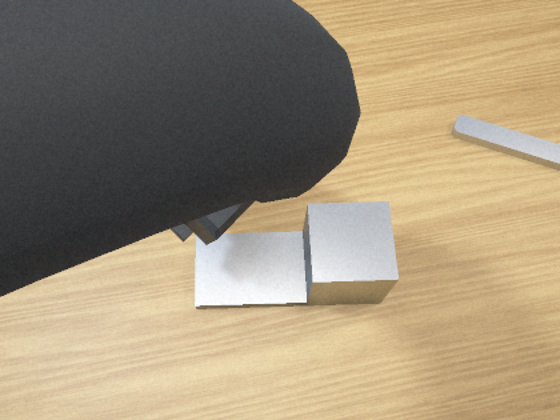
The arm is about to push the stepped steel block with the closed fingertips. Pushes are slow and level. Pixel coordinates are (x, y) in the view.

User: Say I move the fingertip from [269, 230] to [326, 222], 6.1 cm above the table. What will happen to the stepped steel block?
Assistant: It slides, and turns clockwise by about 15° (seen from above).
